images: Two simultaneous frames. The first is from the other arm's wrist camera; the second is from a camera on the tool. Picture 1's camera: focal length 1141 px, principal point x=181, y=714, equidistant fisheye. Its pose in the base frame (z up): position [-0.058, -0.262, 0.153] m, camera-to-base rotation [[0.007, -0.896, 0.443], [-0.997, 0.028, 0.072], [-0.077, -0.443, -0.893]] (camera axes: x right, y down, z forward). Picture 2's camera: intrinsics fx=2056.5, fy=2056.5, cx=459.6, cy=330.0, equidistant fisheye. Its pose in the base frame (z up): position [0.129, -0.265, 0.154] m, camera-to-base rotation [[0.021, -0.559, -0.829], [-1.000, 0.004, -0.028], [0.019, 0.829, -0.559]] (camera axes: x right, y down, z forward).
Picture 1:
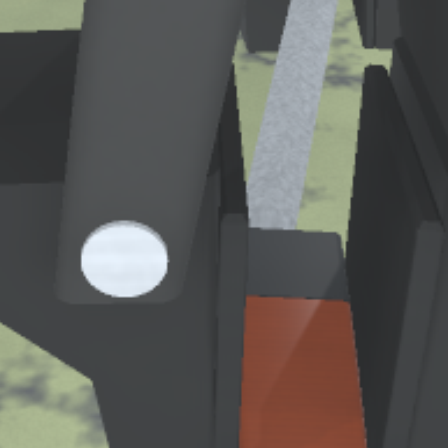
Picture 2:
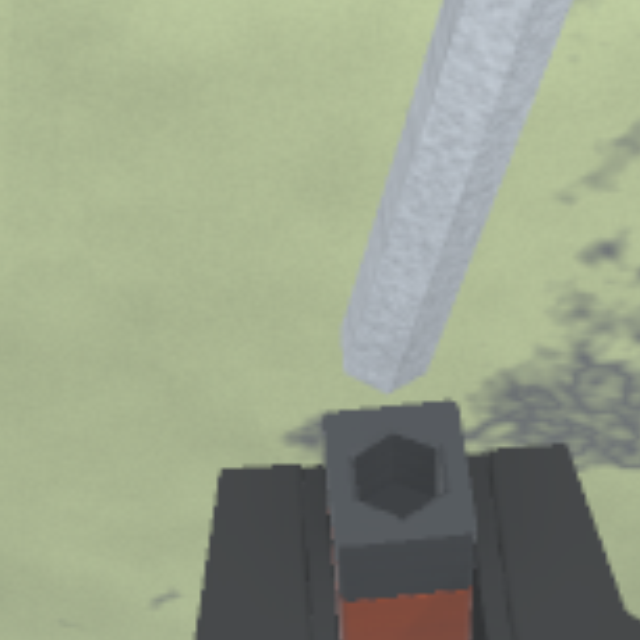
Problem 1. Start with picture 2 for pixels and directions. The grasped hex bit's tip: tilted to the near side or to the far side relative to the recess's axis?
Far side
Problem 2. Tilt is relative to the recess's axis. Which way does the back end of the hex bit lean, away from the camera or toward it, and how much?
Toward the camera, 3 degrees.
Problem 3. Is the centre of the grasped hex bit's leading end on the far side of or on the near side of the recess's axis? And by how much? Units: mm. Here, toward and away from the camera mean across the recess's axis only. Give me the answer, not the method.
3.1 mm to the far side
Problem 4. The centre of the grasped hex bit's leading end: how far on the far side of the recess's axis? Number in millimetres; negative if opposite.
3.1
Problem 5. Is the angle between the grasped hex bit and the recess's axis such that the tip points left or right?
Left
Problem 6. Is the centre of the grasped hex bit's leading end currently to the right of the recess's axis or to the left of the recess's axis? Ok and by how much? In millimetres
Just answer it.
0.9 mm left
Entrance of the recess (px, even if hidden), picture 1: x=281, y=273
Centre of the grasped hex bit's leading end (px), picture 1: x=266, y=232
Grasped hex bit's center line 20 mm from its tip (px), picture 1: x=292, y=105
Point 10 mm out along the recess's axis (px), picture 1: x=275, y=200
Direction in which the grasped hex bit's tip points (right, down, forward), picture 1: [-0.18, 0.91, -0.37]
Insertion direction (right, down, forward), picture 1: [-0.01, 0.90, -0.43]
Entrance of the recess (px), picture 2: x=398, y=471
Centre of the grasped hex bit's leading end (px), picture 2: x=382, y=355
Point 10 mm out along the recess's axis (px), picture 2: x=397, y=390
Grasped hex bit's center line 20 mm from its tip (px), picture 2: x=446, y=170
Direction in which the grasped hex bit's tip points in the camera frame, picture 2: [-0.20, 0.50, 0.84]
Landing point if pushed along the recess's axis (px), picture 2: x=383, y=430
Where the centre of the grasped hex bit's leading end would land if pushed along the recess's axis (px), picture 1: x=270, y=300
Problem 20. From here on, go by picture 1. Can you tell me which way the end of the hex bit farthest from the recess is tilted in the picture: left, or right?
Right
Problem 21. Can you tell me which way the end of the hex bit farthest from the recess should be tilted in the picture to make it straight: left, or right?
Left
